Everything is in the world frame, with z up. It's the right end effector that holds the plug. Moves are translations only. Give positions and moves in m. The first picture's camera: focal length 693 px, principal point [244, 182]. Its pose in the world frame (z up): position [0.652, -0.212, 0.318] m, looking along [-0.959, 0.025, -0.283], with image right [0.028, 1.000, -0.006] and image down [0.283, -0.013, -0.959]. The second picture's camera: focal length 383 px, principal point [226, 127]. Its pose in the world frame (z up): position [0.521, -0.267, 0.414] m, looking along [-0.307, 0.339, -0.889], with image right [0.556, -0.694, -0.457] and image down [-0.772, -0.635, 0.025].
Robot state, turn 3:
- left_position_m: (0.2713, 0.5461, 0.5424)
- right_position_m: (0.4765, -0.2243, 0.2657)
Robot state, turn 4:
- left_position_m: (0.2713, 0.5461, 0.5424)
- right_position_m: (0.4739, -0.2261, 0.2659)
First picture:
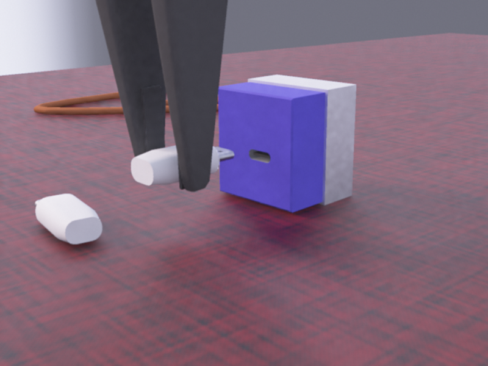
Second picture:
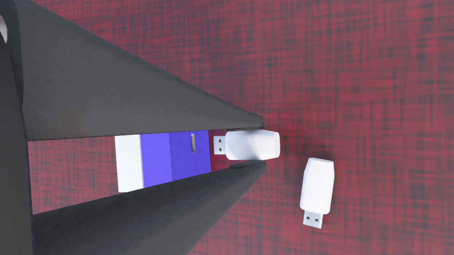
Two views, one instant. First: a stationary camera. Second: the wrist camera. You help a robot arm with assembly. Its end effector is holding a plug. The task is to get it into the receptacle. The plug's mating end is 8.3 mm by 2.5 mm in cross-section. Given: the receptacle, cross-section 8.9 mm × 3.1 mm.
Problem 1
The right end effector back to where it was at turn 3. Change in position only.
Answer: (0.0026, 0.0018, -0.0002)
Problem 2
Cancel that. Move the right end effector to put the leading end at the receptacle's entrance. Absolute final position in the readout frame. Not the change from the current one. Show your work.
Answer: Now at (0.4739, -0.2261, 0.2659)
Move by (-0.0079, 0.0101, -0.0031)
x: 0.4739 - 0.0079 = 0.4660
y: -0.2261 + 0.0101 = -0.2160
z: 0.2659 - 0.0031 = 0.2628
=> (0.4660, -0.2160, 0.2628)
